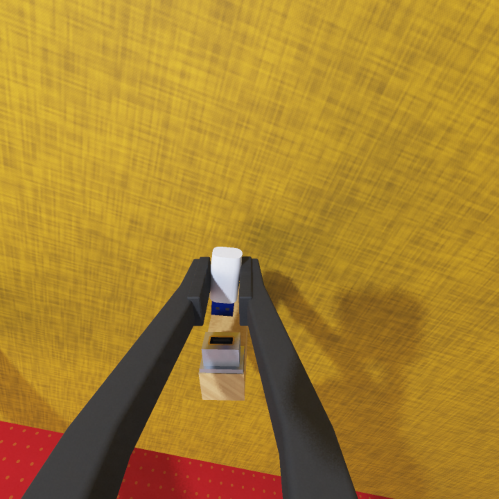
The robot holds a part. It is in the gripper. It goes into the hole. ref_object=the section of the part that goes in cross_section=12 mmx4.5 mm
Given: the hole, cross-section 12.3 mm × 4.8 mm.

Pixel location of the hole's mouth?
[221, 340]

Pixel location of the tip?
[222, 312]

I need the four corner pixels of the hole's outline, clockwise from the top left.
[210, 336], [233, 337], [232, 344], [209, 343]

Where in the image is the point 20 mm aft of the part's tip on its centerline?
[224, 285]

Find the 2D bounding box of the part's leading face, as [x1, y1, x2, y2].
[210, 309, 233, 316]

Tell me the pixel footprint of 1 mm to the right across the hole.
1.9

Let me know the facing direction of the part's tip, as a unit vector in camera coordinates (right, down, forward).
[-0.12, 0.83, 0.55]

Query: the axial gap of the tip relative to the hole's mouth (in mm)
10.7 mm

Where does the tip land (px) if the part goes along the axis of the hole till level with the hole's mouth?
[223, 327]

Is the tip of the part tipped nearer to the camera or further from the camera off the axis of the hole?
further

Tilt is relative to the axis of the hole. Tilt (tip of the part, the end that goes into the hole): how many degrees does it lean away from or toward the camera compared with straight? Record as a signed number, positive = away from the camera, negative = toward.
6°

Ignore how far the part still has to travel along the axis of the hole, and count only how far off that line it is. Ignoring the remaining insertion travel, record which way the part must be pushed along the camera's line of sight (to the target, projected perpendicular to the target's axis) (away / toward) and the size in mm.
Toward, 9.7 mm

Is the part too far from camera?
Yes

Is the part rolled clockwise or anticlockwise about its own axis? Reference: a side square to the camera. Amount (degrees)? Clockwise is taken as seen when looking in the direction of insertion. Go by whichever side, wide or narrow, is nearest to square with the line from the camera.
clockwise, 1°

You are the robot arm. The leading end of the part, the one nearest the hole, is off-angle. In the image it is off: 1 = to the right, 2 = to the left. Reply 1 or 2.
2

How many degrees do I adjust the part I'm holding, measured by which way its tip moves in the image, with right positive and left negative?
6°

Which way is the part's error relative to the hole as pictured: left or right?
Right

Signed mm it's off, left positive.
-1.5 mm
